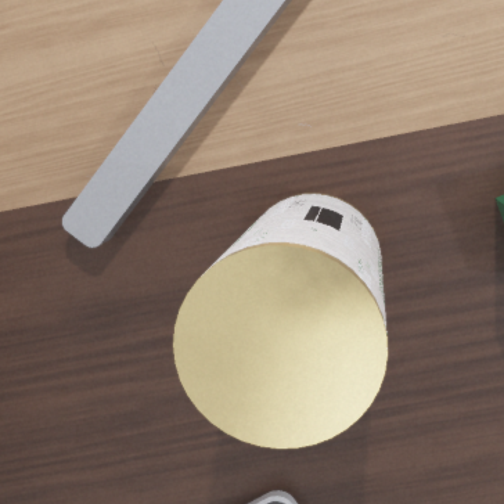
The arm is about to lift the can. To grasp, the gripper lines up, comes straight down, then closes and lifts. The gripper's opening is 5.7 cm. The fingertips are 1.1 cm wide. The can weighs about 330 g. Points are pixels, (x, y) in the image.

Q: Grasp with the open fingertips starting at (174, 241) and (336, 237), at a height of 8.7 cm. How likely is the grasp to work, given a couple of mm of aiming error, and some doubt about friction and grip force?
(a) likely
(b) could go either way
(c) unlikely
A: c
